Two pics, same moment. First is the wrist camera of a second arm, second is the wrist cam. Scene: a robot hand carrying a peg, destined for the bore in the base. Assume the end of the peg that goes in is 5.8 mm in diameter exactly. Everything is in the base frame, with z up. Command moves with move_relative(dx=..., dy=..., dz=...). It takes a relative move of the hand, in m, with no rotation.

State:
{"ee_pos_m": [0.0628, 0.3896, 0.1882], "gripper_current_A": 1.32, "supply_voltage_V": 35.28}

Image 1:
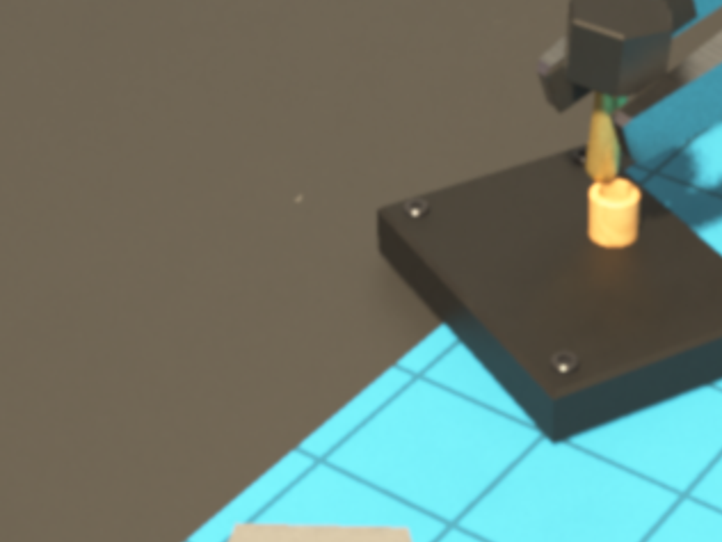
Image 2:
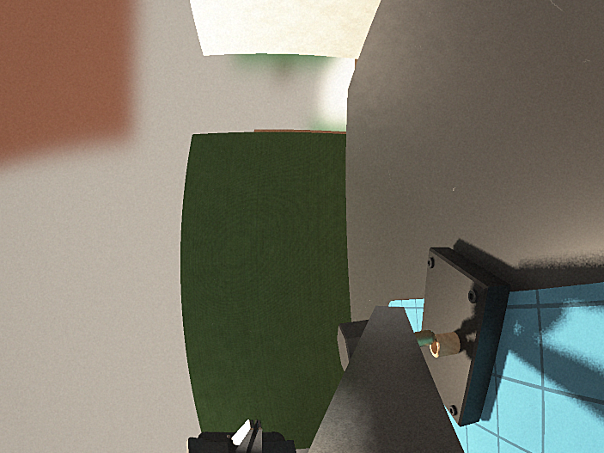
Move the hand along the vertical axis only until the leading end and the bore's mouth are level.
move_relative(dx=0.0000, dy=0.0000, dz=-0.0002)
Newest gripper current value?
1.32 A
